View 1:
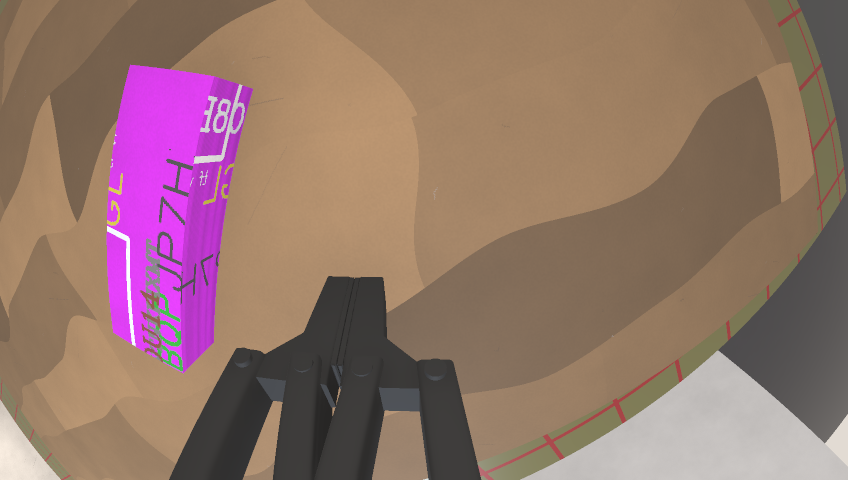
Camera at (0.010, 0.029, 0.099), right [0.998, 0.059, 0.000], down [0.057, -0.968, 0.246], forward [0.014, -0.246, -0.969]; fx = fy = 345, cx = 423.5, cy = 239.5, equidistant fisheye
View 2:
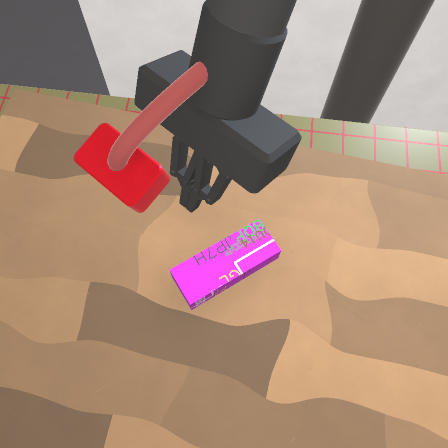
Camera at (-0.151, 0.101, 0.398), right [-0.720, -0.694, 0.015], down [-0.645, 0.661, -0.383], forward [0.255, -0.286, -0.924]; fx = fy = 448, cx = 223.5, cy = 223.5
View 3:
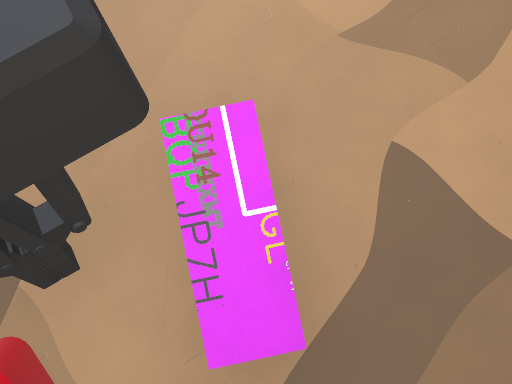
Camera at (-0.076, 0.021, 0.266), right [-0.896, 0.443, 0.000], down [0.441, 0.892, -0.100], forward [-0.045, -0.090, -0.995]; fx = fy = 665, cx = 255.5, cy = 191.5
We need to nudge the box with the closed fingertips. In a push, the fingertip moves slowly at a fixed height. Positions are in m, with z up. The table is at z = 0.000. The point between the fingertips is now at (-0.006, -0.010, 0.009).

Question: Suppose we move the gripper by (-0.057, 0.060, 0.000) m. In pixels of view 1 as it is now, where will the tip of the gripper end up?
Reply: (187, 88)

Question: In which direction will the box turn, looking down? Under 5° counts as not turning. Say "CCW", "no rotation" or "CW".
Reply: CCW
